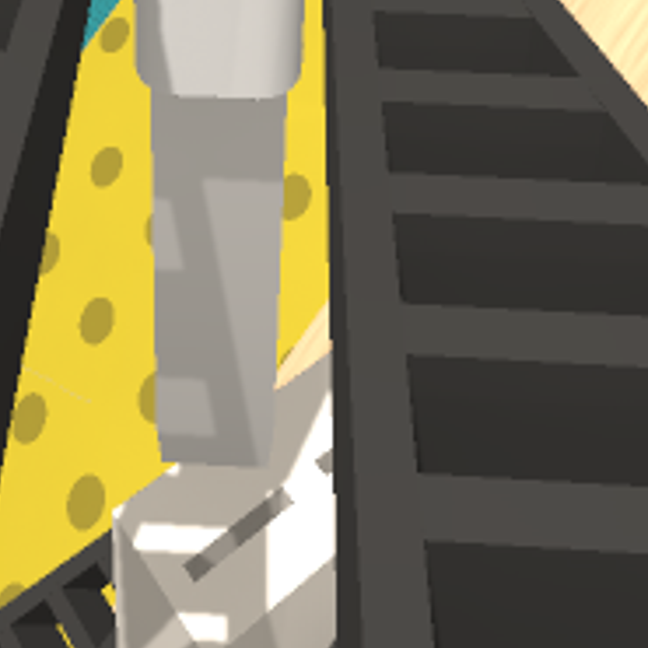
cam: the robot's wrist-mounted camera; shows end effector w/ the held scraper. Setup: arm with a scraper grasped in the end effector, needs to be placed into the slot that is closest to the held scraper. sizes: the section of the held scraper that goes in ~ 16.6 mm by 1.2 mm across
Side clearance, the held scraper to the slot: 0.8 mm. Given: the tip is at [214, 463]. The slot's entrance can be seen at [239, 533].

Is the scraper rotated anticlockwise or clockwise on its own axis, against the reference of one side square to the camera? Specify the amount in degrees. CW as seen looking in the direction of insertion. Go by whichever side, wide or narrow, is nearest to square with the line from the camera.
clockwise, 3°
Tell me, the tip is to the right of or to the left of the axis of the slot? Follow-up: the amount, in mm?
left, 3.8 mm
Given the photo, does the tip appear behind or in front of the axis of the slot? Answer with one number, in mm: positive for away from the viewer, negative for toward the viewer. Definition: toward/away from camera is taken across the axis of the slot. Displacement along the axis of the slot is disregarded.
2.9
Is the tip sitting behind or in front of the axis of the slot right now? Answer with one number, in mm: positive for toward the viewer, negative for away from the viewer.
-2.9
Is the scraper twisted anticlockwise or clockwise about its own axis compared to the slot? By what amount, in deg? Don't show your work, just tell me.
clockwise, 40°
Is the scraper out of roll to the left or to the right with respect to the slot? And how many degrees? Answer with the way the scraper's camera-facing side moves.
left, 40°
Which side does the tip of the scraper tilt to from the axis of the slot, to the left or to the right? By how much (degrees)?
0°
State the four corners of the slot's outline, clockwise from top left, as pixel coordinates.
[182, 564], [282, 486], [294, 502], [194, 582]
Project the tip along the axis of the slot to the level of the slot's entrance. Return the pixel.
[214, 511]
